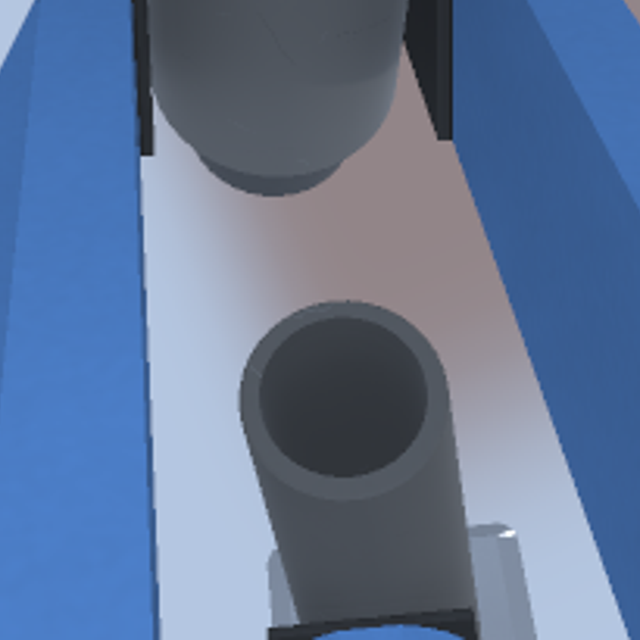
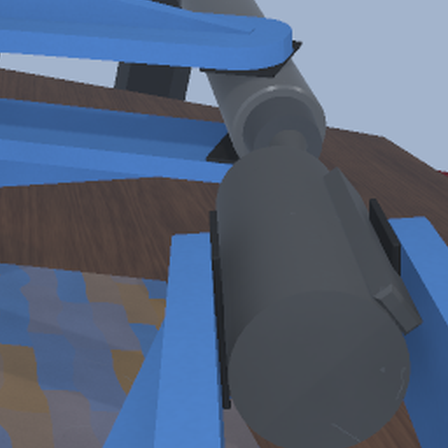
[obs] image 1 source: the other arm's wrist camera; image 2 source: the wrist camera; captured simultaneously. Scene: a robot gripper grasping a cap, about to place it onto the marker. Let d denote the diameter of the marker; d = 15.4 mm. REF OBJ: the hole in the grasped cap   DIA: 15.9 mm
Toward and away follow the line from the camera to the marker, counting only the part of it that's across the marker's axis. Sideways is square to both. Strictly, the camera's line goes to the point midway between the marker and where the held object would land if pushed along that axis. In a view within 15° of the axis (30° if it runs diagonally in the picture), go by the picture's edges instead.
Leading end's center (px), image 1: (342, 394)
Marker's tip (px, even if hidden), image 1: (269, 153)
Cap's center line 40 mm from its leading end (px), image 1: (381, 579)
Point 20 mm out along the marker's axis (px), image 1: (264, 261)
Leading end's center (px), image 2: (277, 204)
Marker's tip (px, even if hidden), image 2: (293, 158)
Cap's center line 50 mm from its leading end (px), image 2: (314, 354)
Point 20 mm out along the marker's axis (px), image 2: (317, 207)
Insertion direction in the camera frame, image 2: [-0.13, -0.44, 0.89]
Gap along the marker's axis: 29.7 mm
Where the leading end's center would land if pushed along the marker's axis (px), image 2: (246, 131)
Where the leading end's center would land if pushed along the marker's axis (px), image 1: (361, 246)
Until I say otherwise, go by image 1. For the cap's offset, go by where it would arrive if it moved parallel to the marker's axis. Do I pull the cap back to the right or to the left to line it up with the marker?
left
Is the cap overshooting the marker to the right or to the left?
right
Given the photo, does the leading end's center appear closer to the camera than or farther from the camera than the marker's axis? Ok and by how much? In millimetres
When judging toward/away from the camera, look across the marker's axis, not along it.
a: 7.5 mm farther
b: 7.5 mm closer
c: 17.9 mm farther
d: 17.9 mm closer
b
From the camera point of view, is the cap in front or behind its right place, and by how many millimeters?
In front, 7.5 mm
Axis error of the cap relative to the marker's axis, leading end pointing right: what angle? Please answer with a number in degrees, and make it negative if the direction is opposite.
-9
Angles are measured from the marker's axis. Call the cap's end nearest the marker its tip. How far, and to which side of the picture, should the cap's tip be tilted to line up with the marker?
9° to the right
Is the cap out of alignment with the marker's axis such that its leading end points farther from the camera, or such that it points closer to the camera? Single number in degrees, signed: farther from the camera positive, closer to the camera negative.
5
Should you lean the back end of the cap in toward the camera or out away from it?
away
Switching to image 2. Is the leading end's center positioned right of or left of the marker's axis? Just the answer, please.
Left
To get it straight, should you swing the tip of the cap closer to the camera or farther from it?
closer
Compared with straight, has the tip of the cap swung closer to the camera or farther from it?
farther
